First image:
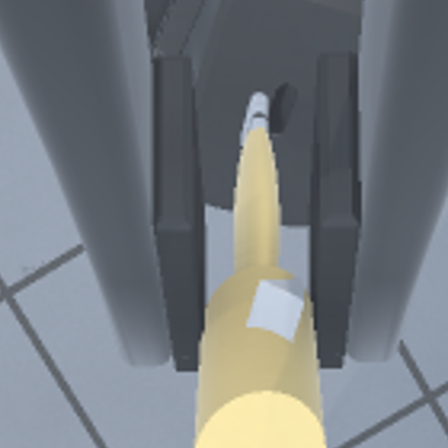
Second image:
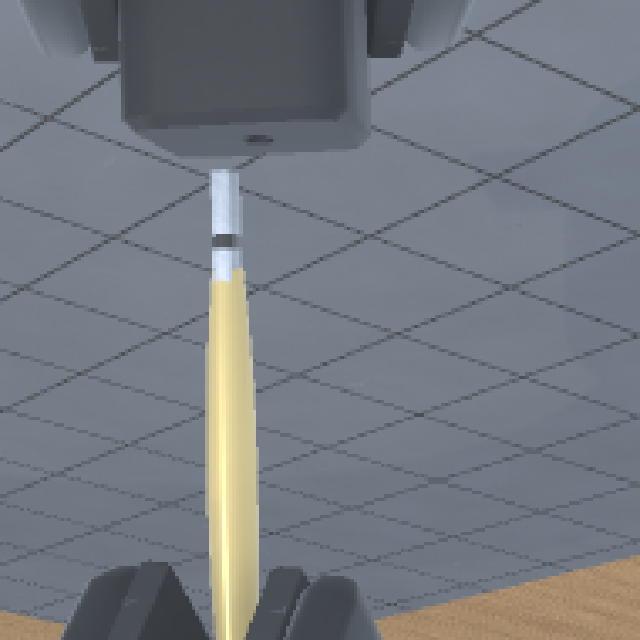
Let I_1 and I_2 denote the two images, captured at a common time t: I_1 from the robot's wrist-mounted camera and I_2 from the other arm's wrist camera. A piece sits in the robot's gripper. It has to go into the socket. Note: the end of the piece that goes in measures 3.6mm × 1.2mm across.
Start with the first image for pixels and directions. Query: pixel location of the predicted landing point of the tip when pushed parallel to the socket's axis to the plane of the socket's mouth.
(253, 106)

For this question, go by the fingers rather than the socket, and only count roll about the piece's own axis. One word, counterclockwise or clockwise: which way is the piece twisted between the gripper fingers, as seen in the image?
clockwise

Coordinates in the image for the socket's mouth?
(281, 109)

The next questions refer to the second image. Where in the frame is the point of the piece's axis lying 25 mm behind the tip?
(235, 601)

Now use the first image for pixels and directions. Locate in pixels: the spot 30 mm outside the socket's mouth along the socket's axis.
(304, 286)

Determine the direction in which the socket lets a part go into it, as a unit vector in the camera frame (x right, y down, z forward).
[-0.01, -0.58, 0.82]

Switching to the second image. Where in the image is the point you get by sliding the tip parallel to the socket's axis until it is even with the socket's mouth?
(224, 142)

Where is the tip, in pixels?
(225, 171)

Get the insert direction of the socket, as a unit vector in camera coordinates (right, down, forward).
[-0.04, -1.00, -0.02]

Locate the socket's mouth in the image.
(257, 140)

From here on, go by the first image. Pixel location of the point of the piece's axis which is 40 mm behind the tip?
(258, 394)

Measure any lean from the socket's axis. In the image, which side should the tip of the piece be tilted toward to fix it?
Left

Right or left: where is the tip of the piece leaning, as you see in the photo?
right

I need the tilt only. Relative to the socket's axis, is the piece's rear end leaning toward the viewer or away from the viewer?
away

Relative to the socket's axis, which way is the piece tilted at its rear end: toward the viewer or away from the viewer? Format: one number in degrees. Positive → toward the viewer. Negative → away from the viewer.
-2

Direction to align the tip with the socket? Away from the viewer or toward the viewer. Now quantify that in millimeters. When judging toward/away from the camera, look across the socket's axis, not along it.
away, 0.5 mm

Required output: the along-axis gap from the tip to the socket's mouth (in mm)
1.7 mm

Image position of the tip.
(254, 114)
